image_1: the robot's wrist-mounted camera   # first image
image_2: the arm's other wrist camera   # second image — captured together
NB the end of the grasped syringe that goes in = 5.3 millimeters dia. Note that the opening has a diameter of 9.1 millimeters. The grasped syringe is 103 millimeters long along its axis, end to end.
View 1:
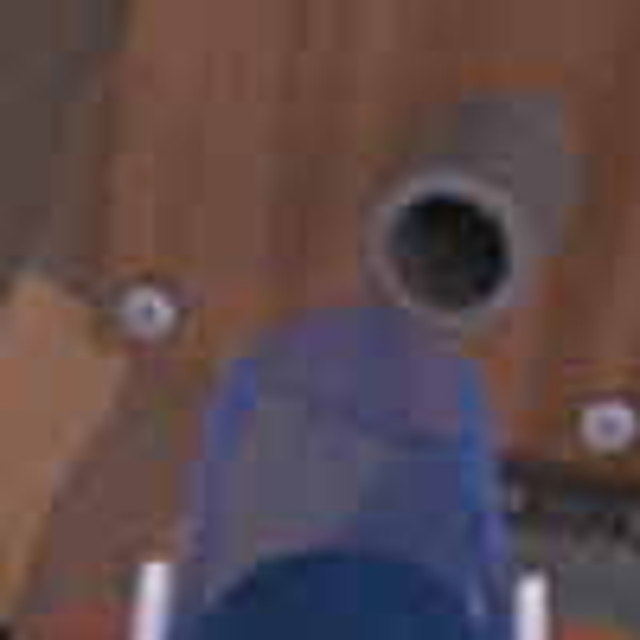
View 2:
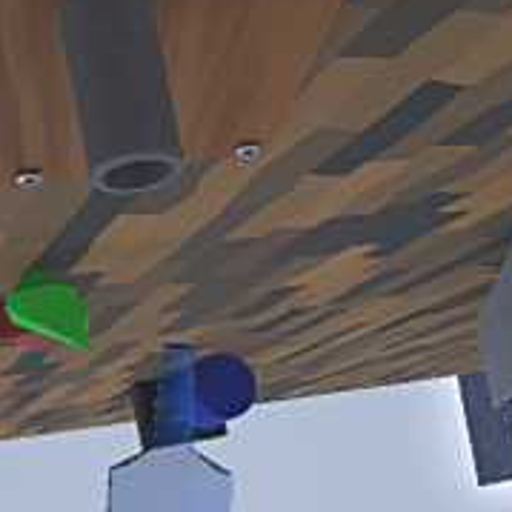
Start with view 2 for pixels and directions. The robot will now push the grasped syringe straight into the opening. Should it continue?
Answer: No. Tilt the grasped syringe's tail end 14 degrees right, pivoting on its tip. Shift the grasped syringe 2.8 mm to the near side. Then push it straight in.
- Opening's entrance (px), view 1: (448, 253)
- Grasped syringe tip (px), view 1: (358, 324)
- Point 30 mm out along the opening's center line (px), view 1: (333, 421)
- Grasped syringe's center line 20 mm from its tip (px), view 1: (350, 468)
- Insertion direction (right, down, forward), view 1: [0.20, -0.34, 0.92]
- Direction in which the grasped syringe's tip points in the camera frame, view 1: [-0.04, -0.37, 0.93]
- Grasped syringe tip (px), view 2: (178, 346)
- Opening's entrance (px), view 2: (137, 175)
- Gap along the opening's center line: 21.6 mm
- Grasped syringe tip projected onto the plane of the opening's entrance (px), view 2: (145, 182)
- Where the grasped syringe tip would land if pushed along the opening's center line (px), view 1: (438, 214)
